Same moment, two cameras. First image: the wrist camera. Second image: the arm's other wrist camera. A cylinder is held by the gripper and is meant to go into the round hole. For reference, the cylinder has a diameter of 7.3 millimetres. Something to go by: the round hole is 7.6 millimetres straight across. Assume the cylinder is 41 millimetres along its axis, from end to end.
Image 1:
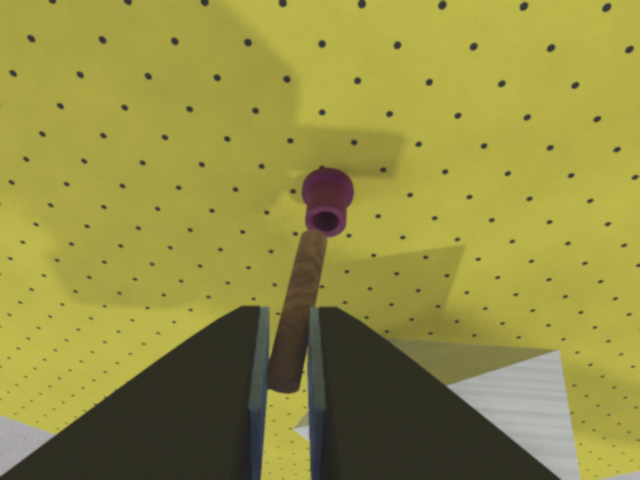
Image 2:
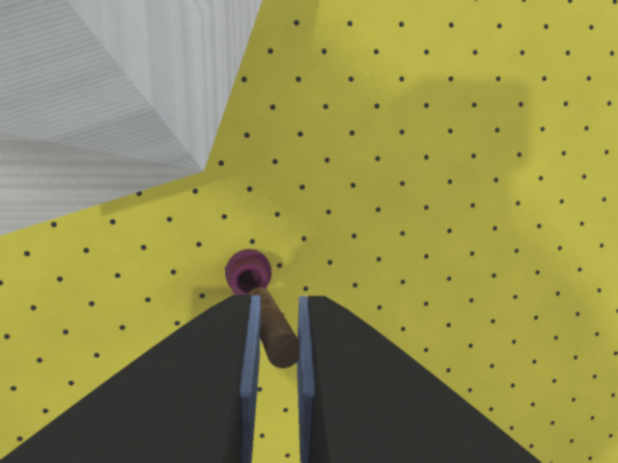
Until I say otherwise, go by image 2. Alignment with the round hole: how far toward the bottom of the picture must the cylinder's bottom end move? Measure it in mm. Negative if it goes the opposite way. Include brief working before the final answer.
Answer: Leading end at (259, 299), round hole at (249, 282)
Gap along the axis ≈ 9.9 mm
Pushed straight in, it lands at (258, 290)
Its miss has a component of 9.0 px toward the bottom of the picture
Scale that way ≈ 3.11 px/mm
Offset = 9.0 / 3.11 = 2.9 mm
Final answer: -2.9
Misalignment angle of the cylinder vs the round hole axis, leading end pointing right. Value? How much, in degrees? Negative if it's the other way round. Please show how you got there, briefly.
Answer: Leading end at (259, 299)
30 mm back along its center line: (275, 332)
If it were straight, that would be at (263, 336)
The difference has a component of 11.9 px right
At about 4.44 px/mm, that's 11.9 / 4.44 = 2.7 mm
Its back end leans asin(2.7 / 30) = 5° that way, so its leading end points left
Final answer: -5
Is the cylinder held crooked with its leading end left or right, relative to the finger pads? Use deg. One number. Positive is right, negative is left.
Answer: -10
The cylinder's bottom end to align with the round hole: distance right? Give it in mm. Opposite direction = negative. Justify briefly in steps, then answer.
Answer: Leading end at (259, 299), round hole at (249, 282)
Gap along the axis ≈ 9.9 mm
Pushed straight in, it lands at (258, 290)
Its miss has a component of 8.8 px right
Scale that way ≈ 3.22 px/mm
Offset = 8.8 / 3.22 = 2.7 mm
Final answer: -2.7
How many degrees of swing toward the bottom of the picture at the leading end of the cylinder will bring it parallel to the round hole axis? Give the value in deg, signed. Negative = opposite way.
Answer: -1
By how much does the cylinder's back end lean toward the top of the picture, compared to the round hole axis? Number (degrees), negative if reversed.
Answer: +1
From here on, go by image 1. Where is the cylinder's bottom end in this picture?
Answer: (313, 239)
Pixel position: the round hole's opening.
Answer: (325, 223)
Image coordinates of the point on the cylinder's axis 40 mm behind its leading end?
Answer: (283, 378)
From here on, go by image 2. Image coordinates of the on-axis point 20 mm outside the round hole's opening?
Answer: (250, 299)
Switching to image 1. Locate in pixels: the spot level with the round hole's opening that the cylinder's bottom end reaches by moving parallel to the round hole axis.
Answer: (316, 215)
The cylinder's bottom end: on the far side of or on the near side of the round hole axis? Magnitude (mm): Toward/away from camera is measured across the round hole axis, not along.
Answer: Near side, 2.8 mm
